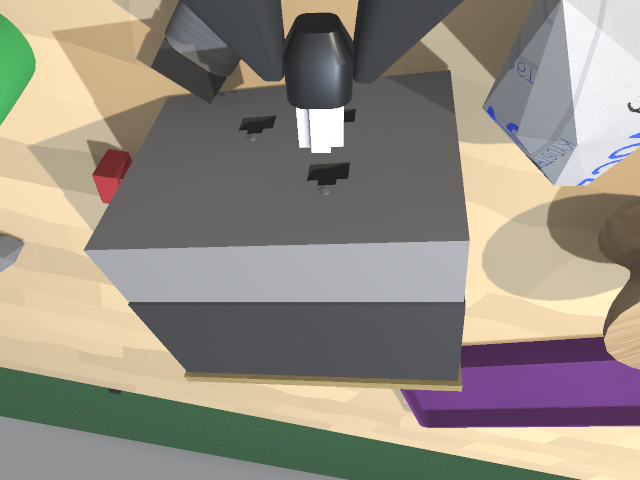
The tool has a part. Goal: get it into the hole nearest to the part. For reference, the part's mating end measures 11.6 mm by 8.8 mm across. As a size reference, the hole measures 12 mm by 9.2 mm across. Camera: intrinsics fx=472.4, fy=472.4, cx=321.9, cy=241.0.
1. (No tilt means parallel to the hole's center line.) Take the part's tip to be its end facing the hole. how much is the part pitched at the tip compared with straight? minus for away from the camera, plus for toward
-7°
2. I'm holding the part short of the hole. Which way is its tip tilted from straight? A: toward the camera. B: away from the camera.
B
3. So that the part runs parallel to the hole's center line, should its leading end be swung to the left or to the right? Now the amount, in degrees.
right, 7 deg
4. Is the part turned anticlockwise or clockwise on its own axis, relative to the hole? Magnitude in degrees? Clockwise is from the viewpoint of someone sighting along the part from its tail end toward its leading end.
anticlockwise, 6 deg
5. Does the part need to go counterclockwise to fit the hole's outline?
No
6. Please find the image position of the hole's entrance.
(328, 171)
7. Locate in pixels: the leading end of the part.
(321, 139)
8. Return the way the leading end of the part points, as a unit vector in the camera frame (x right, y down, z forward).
[0.03, 0.58, 0.82]
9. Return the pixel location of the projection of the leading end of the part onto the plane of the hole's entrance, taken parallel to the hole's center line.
(328, 173)
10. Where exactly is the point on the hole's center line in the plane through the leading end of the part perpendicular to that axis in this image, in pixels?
(321, 137)
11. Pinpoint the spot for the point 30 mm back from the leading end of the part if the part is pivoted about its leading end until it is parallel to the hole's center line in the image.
(298, 29)
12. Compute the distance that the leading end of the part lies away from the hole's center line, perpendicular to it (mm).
0.8 mm
